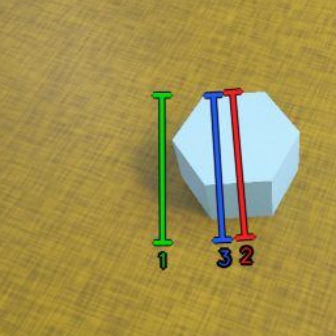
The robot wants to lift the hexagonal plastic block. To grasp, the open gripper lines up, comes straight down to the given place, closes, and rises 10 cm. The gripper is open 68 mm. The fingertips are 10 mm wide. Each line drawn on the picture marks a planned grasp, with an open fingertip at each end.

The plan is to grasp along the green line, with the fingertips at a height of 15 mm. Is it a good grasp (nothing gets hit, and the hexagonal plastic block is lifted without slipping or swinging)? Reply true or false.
false
